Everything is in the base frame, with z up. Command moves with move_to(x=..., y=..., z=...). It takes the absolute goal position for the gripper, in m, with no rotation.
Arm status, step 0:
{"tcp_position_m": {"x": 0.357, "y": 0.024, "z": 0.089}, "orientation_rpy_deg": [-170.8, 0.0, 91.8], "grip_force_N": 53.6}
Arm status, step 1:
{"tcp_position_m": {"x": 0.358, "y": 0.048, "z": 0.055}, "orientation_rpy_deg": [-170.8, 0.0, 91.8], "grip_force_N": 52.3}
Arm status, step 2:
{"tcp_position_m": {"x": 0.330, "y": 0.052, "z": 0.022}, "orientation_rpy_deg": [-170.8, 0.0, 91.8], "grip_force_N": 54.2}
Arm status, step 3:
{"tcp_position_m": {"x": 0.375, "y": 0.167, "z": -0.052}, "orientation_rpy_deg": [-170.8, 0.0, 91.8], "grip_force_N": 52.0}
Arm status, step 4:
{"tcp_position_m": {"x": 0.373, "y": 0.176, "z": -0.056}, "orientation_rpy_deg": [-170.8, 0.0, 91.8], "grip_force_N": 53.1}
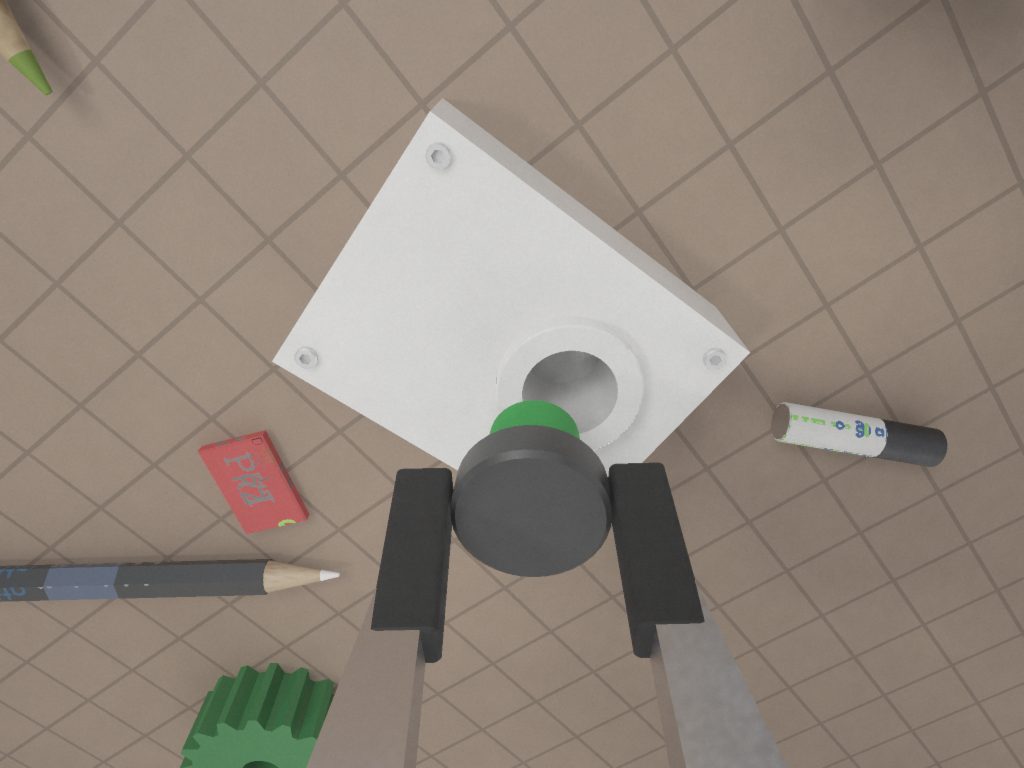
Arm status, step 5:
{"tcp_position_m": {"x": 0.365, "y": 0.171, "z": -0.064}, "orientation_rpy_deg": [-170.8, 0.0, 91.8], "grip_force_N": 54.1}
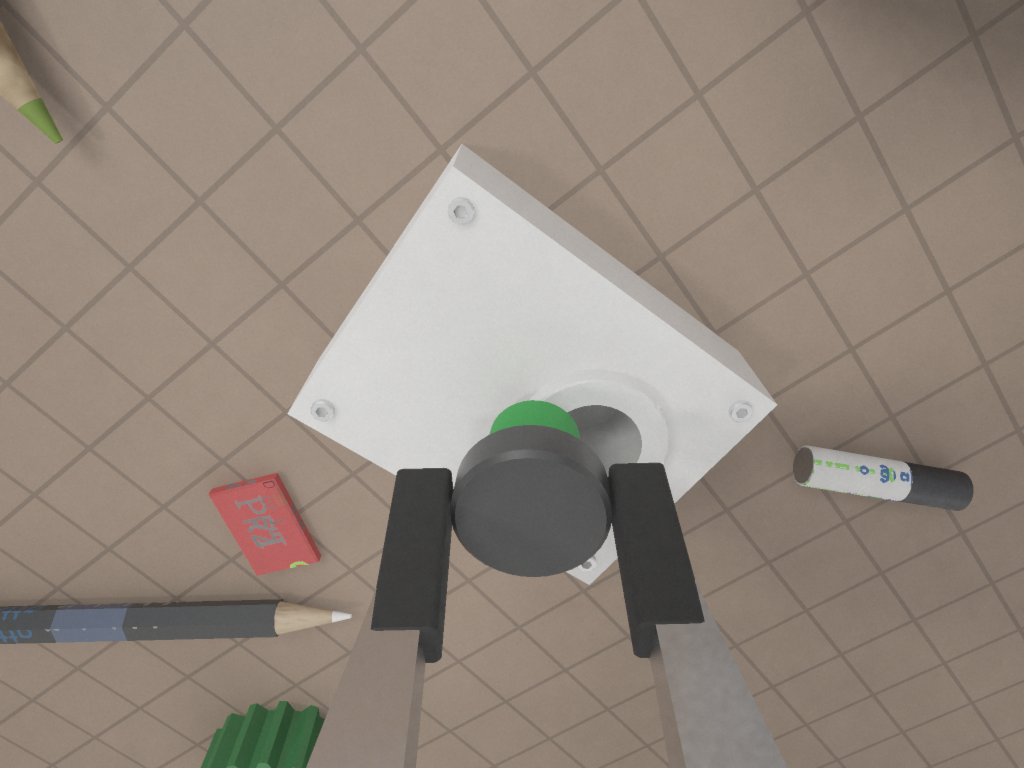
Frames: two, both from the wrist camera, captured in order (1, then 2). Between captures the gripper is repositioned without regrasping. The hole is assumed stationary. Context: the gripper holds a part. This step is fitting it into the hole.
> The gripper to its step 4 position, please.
move_to(x=0.373, y=0.176, z=-0.056)
